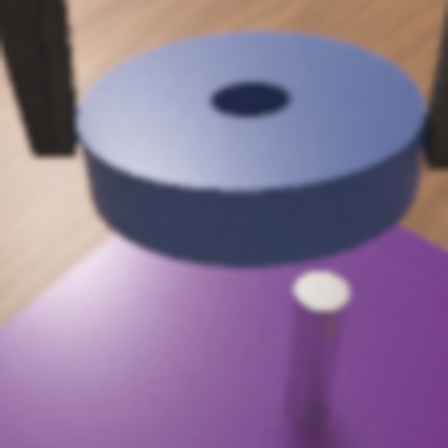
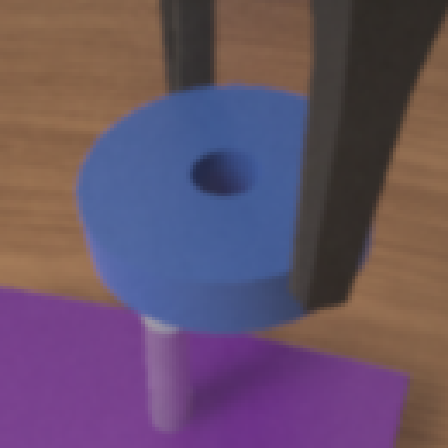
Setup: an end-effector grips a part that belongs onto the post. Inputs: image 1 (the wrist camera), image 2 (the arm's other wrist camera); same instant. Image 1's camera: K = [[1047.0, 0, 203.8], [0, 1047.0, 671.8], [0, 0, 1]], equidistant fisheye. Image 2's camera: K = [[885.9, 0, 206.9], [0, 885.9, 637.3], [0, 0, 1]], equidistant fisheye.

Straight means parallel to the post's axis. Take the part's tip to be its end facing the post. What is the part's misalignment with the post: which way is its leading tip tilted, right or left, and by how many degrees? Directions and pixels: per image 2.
Right, 4.9 degrees

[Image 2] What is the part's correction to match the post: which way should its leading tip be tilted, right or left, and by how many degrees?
Left, 4.9 degrees

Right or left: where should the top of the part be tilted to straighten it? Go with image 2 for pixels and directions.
right

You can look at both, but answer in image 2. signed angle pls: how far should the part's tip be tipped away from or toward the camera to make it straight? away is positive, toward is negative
-6.5°

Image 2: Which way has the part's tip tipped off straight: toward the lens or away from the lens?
Away from the lens, by 6.5°.

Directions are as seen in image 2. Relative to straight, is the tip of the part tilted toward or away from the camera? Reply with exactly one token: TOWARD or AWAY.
AWAY

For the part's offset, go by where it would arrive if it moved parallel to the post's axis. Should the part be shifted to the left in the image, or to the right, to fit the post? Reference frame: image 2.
It should be shifted to the left.

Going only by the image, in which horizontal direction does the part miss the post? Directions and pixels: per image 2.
Rightward

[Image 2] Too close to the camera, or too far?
Too close.

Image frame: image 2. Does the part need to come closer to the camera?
No.
